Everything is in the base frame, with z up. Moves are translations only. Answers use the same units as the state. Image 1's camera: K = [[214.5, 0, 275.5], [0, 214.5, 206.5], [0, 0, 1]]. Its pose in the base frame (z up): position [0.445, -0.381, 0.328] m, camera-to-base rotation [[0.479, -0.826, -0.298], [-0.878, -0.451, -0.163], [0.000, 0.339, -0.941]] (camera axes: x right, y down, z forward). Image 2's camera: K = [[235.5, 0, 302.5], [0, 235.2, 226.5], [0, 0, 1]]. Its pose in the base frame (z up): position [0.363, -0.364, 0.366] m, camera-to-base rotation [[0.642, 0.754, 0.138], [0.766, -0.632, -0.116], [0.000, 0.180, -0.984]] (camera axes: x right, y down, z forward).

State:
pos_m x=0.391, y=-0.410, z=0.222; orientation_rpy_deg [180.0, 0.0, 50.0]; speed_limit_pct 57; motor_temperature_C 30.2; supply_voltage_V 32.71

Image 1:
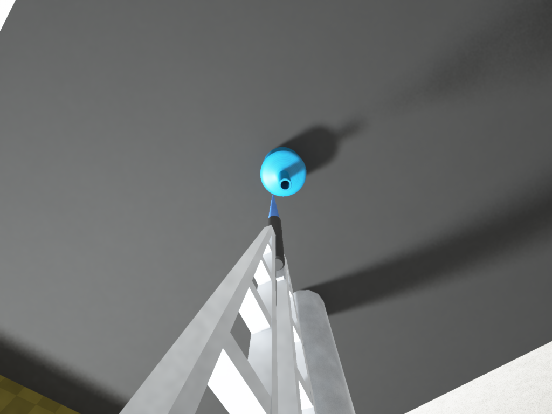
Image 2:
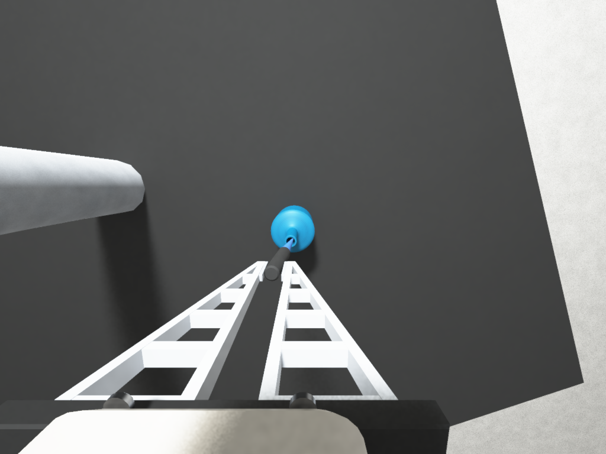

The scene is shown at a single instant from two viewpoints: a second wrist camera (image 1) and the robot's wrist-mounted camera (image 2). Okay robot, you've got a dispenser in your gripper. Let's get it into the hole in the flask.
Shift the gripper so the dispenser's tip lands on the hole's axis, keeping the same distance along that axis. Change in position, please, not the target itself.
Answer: x=0.006, y=-0.010, z=0.000
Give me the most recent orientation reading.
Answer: [180.0, 0.0, 50.0]
